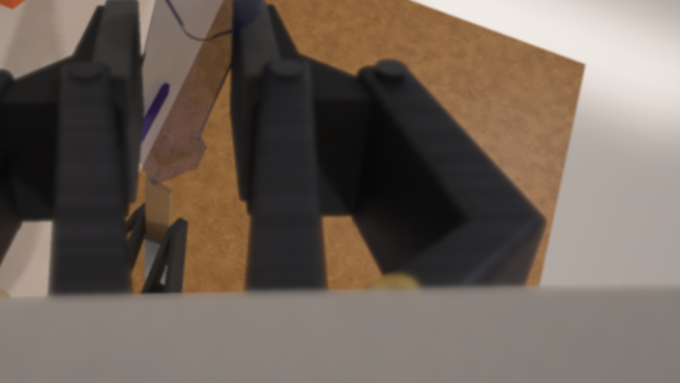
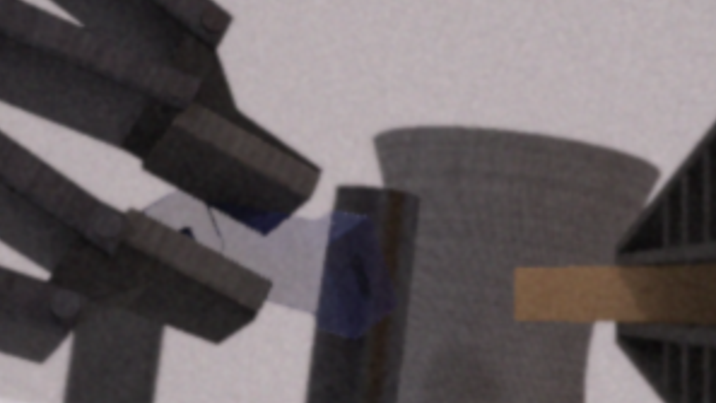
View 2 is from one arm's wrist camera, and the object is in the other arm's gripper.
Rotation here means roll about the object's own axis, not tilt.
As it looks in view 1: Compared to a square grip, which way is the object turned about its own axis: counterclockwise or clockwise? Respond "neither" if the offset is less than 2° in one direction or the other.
Counterclockwise

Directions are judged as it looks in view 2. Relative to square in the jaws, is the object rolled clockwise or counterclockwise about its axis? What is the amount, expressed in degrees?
Clockwise, 27°

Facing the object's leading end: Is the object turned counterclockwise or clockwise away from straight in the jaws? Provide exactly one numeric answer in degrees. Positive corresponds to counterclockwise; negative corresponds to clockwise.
-27
